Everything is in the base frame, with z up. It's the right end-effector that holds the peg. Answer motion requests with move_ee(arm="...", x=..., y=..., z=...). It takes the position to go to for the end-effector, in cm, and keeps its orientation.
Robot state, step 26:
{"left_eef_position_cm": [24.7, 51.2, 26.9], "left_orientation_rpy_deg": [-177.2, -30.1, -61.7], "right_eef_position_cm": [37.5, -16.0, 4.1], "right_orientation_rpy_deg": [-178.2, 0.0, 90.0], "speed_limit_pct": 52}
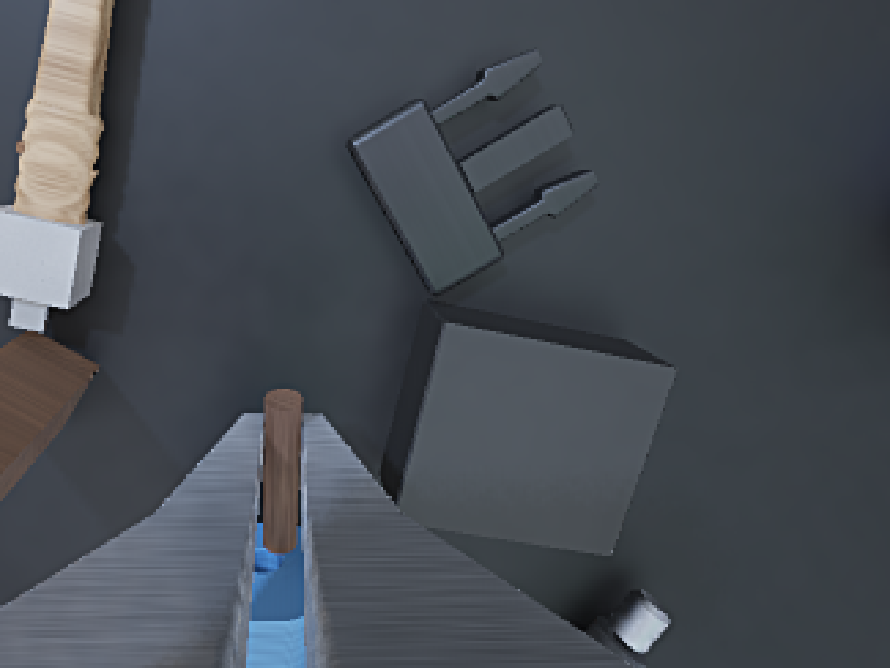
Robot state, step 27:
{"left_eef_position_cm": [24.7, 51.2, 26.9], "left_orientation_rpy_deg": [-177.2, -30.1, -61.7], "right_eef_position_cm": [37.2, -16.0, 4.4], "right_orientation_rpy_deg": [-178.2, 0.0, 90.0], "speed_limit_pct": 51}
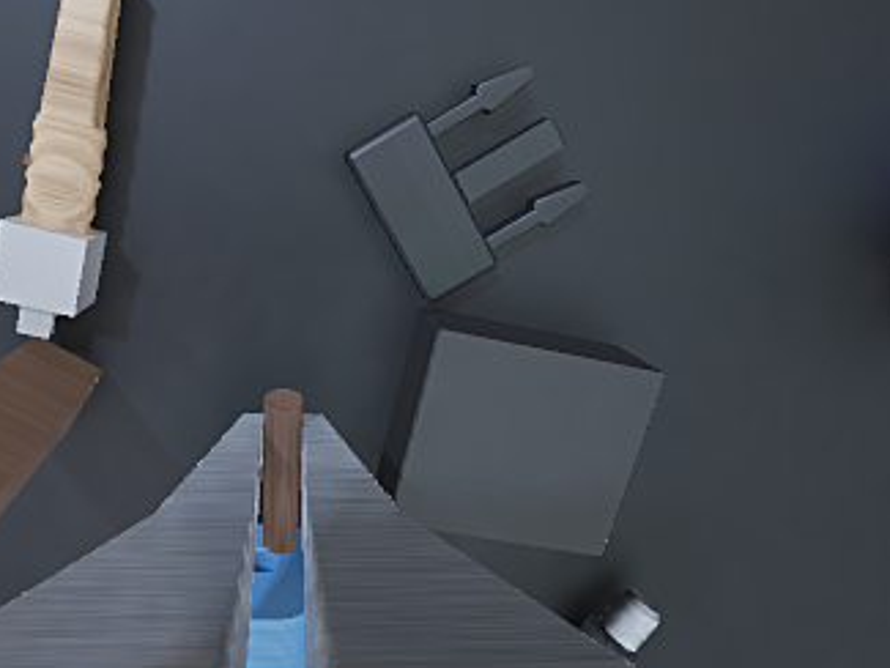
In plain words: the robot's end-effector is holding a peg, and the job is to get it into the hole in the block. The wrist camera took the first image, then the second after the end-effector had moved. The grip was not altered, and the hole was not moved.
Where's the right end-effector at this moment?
[37.2, -16.0, 4.4]
